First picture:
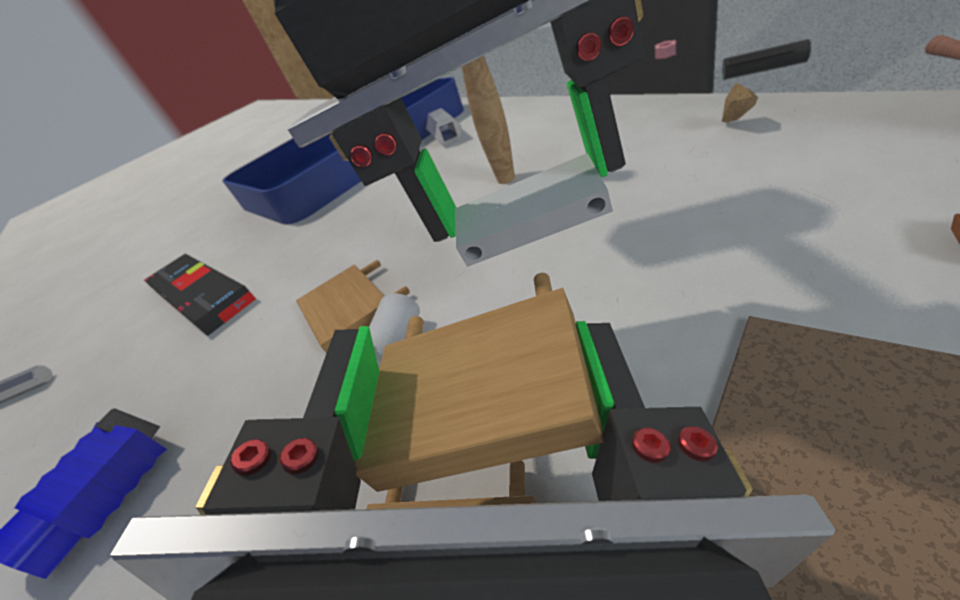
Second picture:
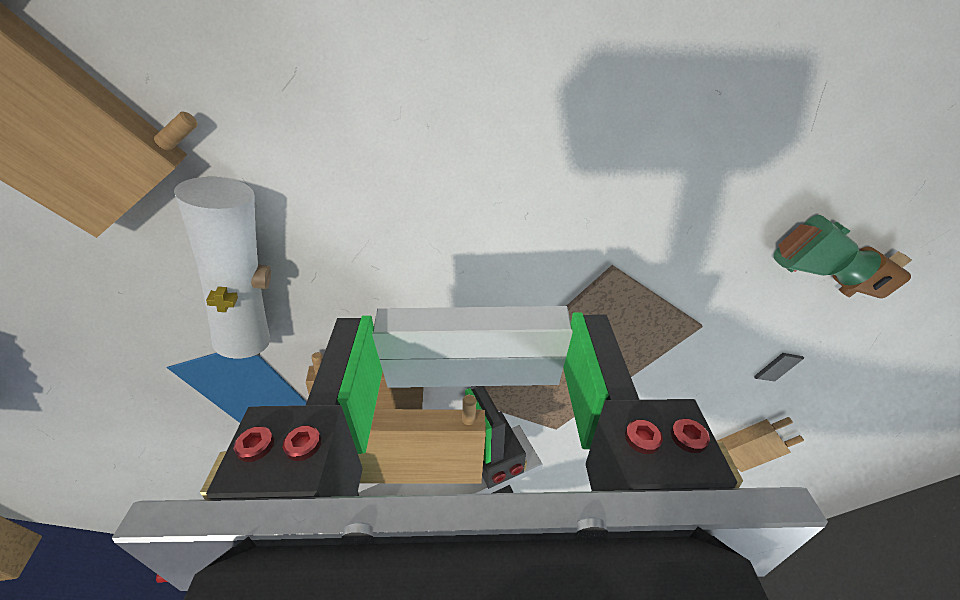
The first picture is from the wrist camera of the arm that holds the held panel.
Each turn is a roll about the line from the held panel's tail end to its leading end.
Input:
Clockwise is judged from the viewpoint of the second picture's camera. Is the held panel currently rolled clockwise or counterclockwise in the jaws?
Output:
clockwise
